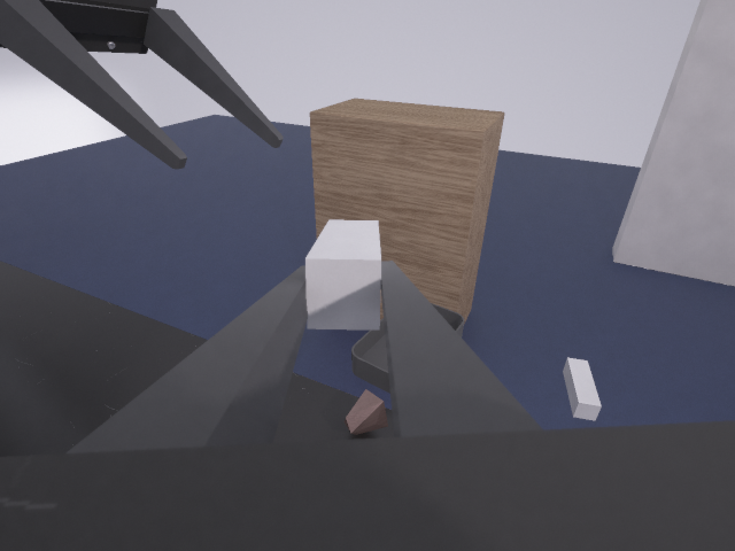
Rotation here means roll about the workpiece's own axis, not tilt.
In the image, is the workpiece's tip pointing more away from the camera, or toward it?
away
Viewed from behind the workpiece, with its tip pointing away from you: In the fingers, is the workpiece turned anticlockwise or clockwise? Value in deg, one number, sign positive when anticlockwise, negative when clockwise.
-4
